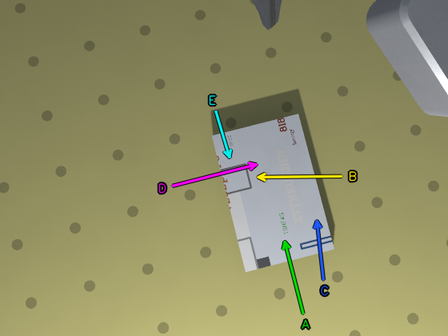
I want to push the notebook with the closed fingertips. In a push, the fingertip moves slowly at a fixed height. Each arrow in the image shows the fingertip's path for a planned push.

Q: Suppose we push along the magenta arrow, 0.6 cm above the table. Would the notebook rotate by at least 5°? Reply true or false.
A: true
